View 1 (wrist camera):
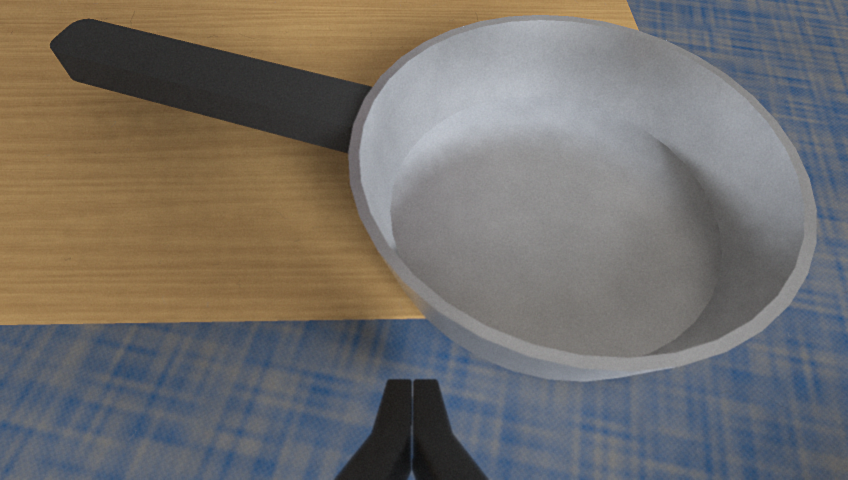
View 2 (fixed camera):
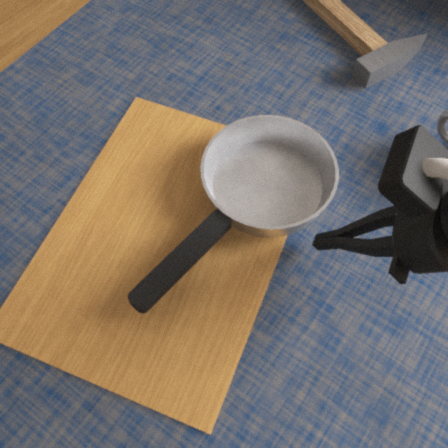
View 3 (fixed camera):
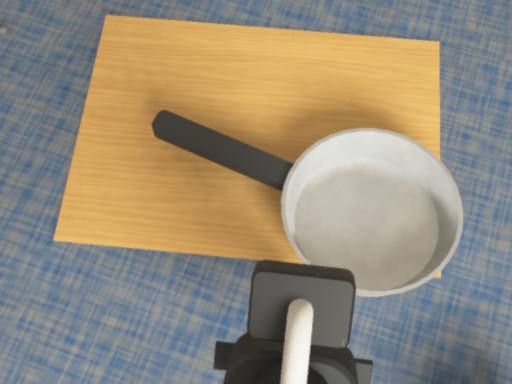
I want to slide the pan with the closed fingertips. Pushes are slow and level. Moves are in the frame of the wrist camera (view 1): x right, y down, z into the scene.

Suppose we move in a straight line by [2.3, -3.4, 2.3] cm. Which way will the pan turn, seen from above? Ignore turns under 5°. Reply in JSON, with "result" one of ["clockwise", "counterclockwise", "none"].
{"result": "none"}

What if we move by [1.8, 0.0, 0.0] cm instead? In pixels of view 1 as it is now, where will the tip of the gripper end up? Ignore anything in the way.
[477, 397]

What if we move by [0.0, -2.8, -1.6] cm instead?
[410, 304]

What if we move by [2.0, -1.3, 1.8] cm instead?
[477, 337]

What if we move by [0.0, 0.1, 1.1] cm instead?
[413, 389]
